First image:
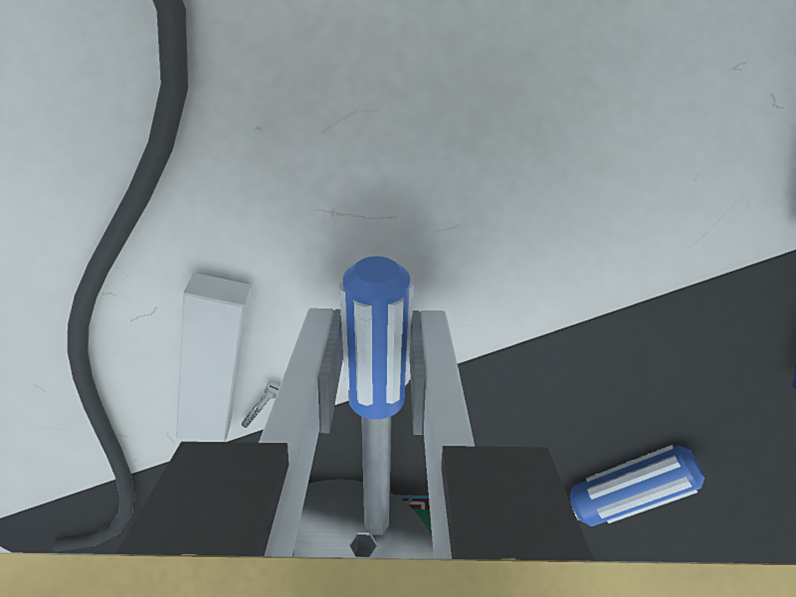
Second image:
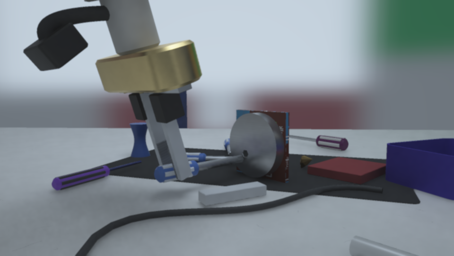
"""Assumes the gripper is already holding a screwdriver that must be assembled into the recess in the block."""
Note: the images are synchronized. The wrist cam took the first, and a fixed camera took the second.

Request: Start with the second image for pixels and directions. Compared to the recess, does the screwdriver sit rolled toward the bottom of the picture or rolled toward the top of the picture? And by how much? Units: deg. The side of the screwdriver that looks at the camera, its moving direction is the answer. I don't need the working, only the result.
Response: 0 degrees
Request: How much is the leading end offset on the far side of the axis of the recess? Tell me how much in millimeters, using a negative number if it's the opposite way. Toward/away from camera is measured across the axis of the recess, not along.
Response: 6.7
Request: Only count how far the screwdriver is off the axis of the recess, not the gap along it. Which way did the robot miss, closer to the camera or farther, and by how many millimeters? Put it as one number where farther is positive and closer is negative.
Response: +6.7 mm
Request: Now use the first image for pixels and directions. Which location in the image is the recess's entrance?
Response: [363, 544]
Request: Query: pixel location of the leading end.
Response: [376, 525]
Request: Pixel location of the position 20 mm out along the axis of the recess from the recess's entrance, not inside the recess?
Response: [362, 518]
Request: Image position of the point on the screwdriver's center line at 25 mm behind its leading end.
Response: [376, 490]
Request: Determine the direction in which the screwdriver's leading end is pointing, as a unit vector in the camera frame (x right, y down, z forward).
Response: [-0.02, 0.78, 0.63]
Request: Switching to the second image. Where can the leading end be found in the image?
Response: [241, 158]
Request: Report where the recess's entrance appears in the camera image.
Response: [245, 153]
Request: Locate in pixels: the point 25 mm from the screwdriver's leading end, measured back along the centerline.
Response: [227, 161]
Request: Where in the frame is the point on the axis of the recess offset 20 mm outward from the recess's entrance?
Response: [234, 155]
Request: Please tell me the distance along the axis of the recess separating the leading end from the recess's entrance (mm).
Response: 2.3 mm
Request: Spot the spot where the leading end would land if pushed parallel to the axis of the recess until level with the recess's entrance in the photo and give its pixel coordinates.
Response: [242, 158]
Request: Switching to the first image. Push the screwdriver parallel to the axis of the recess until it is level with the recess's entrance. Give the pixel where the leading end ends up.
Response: [376, 528]
